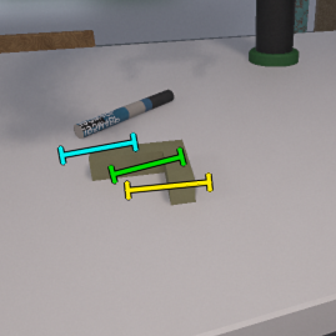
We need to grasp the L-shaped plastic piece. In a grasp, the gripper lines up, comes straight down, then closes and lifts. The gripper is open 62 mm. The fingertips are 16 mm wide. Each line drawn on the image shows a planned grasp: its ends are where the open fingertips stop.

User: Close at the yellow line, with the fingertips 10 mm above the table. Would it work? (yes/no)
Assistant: yes
